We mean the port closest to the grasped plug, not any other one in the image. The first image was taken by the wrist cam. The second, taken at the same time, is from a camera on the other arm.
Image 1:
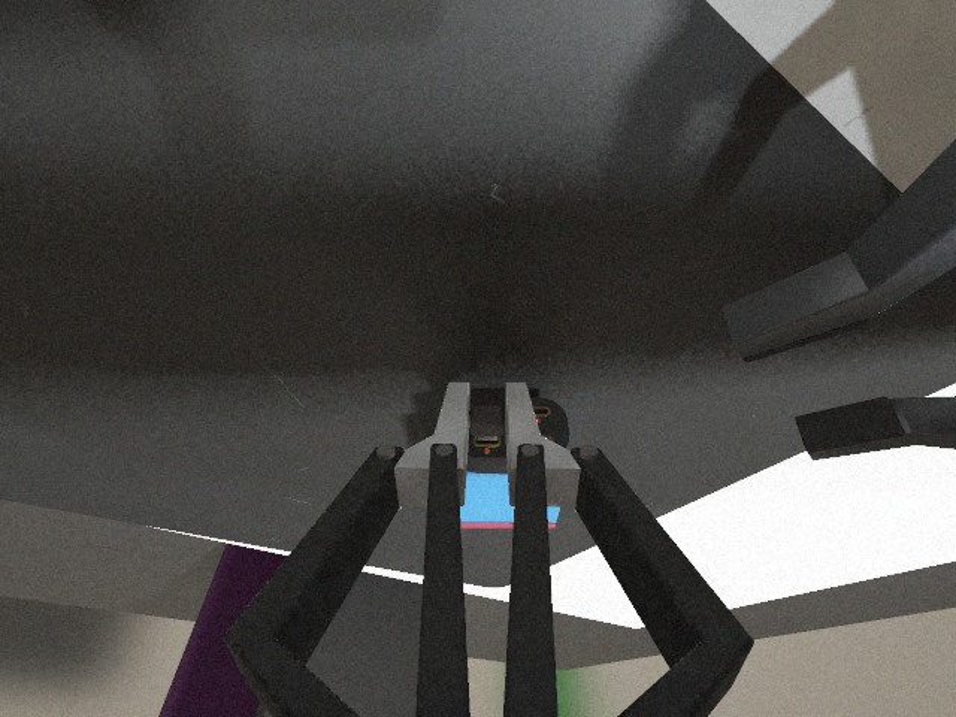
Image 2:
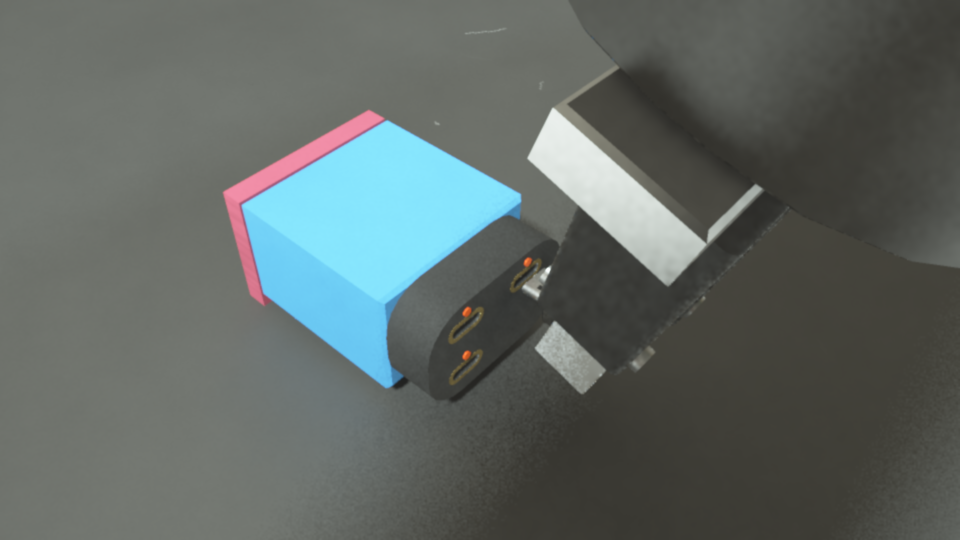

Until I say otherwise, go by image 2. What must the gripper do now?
It's lined up and straight, so slide it straight in.
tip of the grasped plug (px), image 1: [487, 438]
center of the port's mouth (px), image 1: [487, 441]
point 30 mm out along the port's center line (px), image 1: [487, 390]
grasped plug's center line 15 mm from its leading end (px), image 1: [487, 414]
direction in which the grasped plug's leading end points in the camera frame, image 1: [0.01, 0.67, 0.74]
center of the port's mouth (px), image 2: [525, 275]
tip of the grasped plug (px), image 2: [533, 279]
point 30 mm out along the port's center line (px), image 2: [641, 346]
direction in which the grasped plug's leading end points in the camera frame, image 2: [-0.75, -0.48, 0.46]
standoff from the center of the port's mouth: 2.0 mm
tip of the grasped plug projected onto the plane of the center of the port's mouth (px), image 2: [525, 275]
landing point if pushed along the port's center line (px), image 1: [487, 441]
